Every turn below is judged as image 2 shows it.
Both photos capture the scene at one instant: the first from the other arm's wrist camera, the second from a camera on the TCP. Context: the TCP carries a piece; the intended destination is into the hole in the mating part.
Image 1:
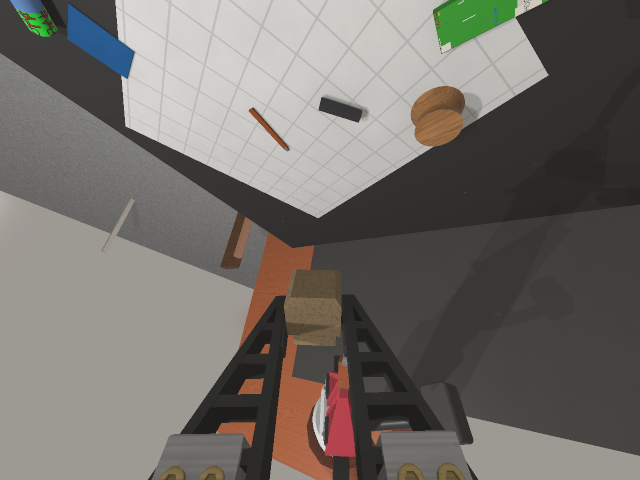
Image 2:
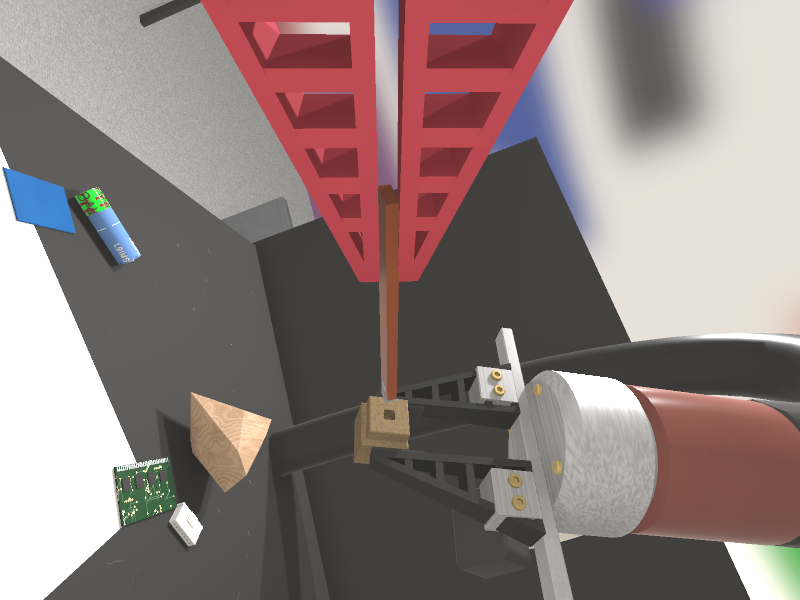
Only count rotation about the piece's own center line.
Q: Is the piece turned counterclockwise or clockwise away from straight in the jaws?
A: Counterclockwise
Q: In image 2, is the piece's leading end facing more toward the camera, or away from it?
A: Away
